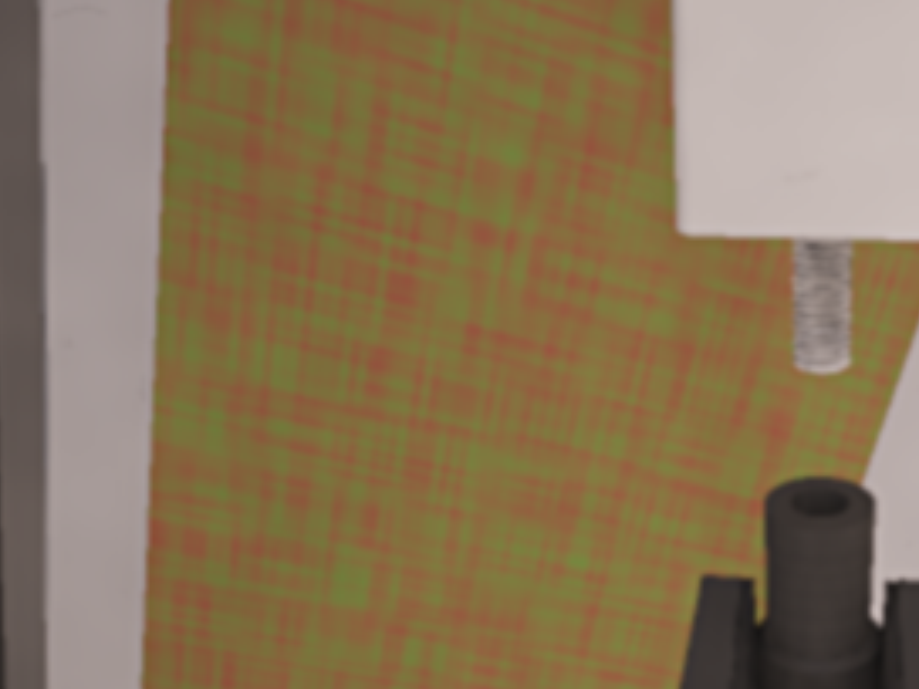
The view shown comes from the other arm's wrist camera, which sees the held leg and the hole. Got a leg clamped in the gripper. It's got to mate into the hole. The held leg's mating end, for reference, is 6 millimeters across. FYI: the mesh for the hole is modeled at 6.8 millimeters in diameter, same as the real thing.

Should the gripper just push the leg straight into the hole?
Yes. It's lined up and straight, so push it straight in.

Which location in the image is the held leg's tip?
[821, 362]

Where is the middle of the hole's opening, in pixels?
[820, 502]

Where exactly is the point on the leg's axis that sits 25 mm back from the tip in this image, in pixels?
[824, 99]

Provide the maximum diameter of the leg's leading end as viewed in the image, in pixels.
55 px

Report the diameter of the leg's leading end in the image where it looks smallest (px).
21 px

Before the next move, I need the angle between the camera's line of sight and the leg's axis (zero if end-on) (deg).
68°

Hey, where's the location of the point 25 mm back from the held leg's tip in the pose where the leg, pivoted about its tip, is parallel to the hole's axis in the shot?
[824, 99]

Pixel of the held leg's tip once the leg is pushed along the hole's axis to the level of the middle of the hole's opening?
[820, 502]
